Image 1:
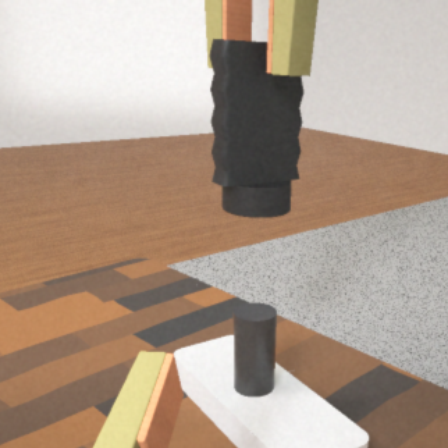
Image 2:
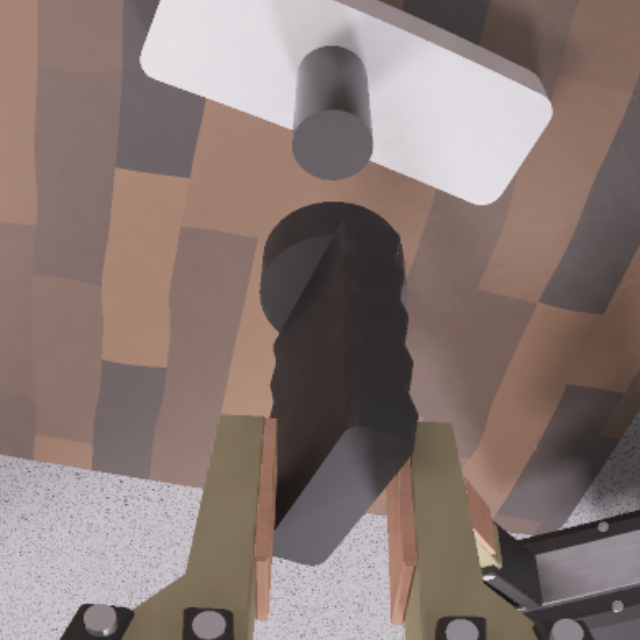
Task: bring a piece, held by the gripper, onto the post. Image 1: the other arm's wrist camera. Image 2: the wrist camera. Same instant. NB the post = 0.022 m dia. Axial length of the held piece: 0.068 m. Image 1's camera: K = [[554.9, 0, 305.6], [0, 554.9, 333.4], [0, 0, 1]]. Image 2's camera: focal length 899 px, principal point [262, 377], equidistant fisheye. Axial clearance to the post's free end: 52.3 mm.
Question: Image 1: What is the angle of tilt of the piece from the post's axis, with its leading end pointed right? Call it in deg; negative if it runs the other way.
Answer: 0
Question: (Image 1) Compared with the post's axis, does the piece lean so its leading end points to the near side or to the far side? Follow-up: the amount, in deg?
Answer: 0°
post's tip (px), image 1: [255, 311]
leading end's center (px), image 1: [256, 208]
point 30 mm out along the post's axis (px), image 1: [256, 254]
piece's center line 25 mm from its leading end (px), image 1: [257, 152]
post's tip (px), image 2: [332, 145]
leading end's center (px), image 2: [333, 259]
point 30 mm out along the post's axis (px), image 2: [333, 205]
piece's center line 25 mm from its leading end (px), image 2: [333, 333]
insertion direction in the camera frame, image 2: [0.06, -0.69, 0.72]
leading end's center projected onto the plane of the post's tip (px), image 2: [332, 145]
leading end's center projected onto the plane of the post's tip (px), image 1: [255, 311]
